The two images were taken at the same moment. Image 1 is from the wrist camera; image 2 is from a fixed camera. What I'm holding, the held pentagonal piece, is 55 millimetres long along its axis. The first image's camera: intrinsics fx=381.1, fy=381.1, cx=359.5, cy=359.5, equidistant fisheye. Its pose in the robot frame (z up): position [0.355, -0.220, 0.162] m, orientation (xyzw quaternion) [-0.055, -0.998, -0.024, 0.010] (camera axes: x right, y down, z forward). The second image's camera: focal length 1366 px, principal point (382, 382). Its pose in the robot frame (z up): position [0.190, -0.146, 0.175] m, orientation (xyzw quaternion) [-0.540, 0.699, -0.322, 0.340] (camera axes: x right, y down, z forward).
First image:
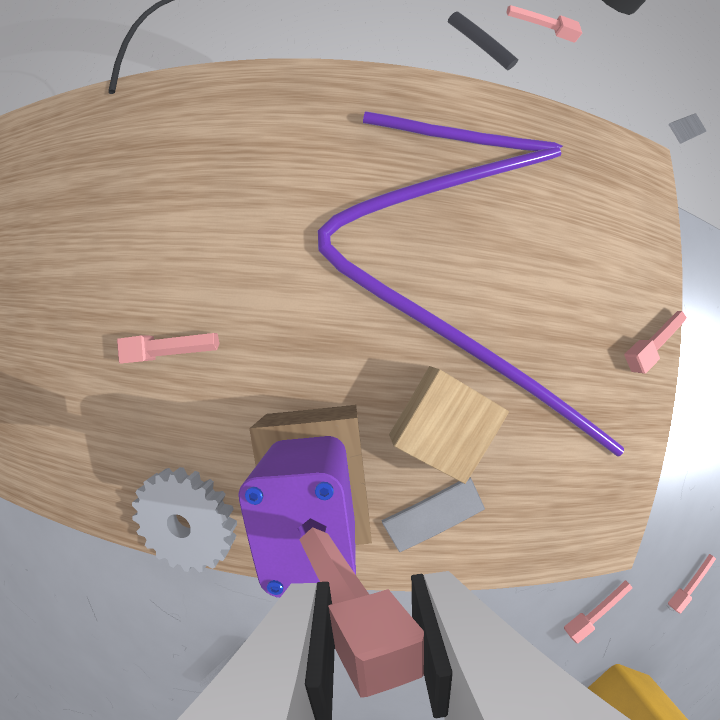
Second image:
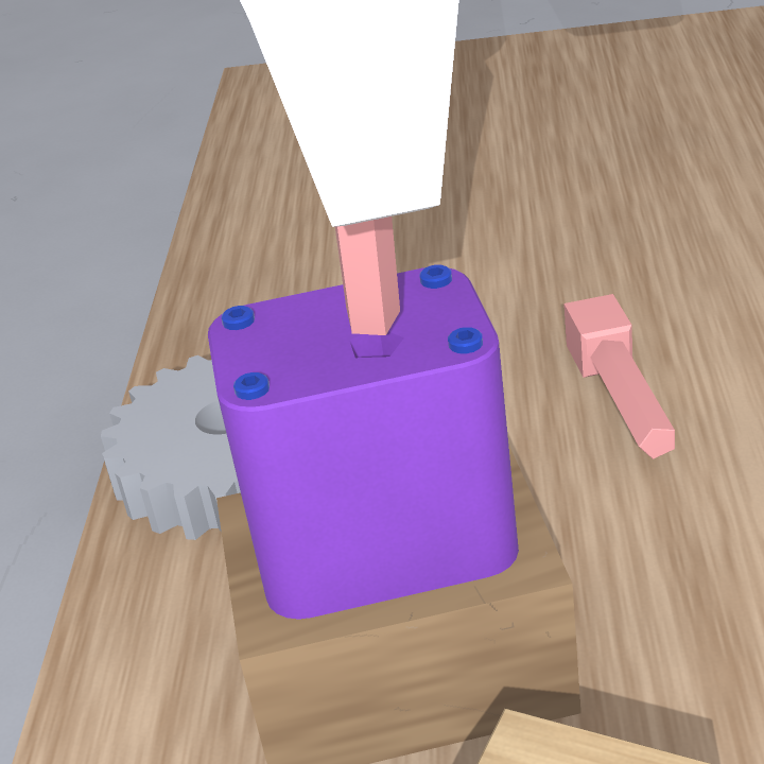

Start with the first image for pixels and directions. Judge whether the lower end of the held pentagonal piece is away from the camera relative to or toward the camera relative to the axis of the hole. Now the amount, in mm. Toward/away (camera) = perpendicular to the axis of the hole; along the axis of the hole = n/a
toward, 0.3 mm

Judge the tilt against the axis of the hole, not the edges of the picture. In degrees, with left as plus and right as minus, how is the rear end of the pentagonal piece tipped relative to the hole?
-18.5°

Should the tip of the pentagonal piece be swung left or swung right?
It should be swung right.

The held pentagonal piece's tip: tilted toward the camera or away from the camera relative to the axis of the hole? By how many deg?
away, 5.5°

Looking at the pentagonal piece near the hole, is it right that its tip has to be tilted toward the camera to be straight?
Yes
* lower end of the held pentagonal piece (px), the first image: (314, 540)
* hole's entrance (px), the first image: (312, 531)
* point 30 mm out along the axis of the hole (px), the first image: (301, 589)
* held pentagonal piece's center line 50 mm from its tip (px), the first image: (383, 654)
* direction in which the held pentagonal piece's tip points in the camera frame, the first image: [-0.35, -0.02, 0.94]
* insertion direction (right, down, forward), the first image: [-0.02, -0.05, 1.00]
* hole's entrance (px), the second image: (375, 343)
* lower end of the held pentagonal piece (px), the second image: (372, 317)
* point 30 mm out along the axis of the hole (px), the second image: (349, 173)
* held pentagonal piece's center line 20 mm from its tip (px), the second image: (361, 229)
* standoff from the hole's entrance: 5.6 mm
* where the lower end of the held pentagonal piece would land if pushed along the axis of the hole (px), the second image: (376, 347)
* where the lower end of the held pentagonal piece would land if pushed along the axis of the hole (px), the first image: (315, 531)

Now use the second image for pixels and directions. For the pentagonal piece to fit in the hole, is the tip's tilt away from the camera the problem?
Yes
